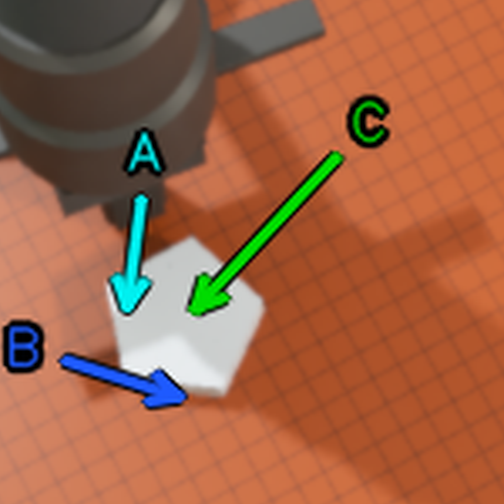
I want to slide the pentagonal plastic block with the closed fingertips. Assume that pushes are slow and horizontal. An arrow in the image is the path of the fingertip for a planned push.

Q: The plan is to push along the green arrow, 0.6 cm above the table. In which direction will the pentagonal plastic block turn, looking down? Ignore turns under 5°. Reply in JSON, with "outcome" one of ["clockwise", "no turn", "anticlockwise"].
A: {"outcome": "no turn"}
